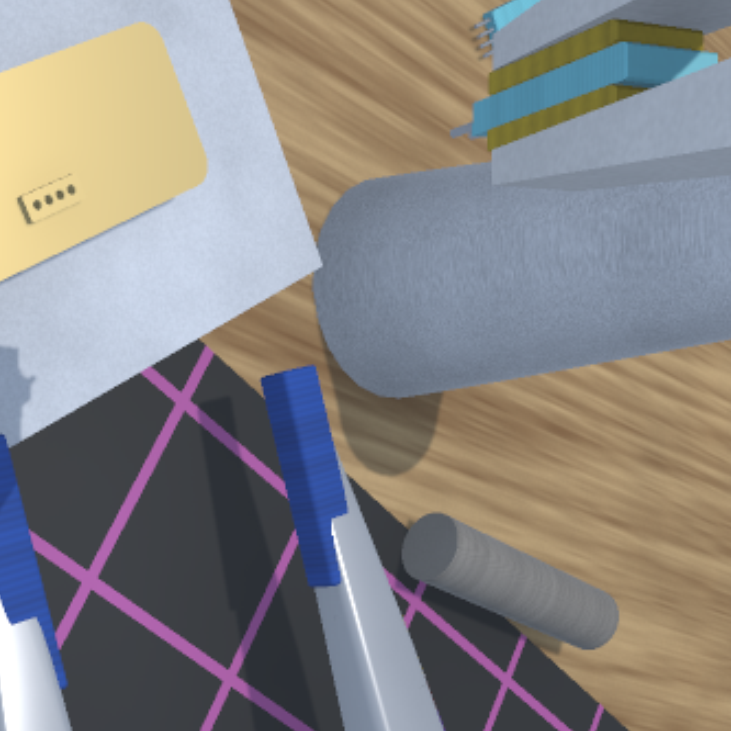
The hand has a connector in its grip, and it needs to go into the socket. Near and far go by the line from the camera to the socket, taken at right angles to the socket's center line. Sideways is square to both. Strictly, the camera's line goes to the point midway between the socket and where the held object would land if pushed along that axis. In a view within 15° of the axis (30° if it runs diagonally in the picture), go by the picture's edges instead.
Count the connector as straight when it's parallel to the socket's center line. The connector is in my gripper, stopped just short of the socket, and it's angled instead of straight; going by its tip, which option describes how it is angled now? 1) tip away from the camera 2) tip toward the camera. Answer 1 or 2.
1

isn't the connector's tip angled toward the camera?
no

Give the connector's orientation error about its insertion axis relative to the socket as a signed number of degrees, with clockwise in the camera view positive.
26°

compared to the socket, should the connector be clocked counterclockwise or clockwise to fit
counterclockwise

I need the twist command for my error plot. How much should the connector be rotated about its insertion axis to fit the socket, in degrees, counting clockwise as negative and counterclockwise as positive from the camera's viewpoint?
26°

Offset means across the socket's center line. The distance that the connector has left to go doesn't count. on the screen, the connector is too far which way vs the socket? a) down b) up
a

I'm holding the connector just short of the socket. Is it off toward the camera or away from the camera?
It's off away from the camera.
